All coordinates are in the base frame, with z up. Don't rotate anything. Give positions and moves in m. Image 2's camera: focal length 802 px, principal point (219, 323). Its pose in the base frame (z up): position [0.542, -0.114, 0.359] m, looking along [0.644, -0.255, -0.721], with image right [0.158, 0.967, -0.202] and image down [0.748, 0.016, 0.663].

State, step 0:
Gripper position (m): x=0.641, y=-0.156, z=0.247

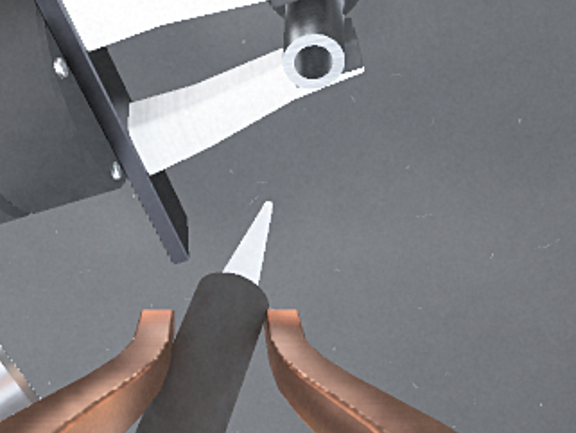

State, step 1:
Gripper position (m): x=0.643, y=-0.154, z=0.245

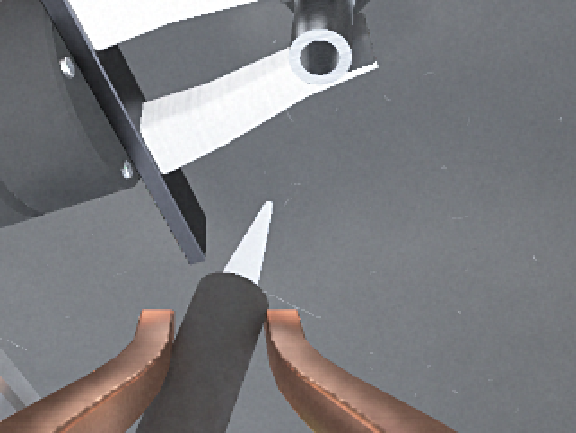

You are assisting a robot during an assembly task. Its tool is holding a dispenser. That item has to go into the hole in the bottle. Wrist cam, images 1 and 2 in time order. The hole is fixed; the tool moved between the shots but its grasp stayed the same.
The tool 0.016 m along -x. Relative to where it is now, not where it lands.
x=-0.016, y=0.000, z=0.000
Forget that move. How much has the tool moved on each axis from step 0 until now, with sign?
x=0.002, y=0.002, z=-0.002
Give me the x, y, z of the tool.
x=0.643, y=-0.154, z=0.245
